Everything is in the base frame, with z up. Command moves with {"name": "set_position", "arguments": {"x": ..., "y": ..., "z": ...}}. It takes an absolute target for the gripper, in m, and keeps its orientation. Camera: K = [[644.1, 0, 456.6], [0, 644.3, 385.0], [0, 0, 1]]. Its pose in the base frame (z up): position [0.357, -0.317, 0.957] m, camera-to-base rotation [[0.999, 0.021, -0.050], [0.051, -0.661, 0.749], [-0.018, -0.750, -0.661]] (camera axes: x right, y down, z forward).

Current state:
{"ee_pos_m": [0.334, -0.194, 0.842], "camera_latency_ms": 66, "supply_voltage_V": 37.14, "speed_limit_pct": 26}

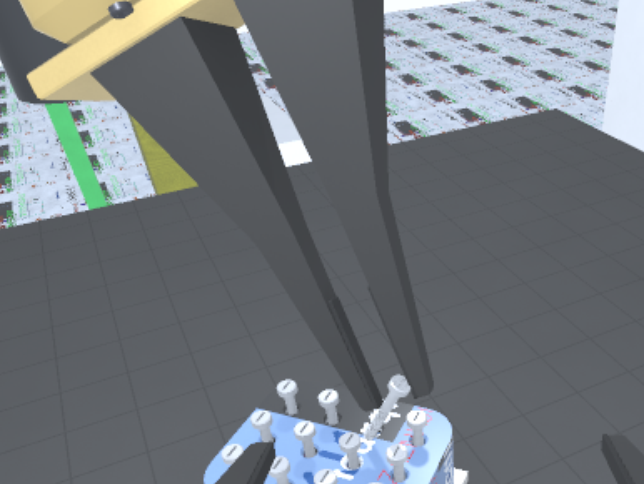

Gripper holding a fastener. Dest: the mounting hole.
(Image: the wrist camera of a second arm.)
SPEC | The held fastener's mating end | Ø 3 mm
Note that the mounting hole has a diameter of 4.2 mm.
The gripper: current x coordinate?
0.334
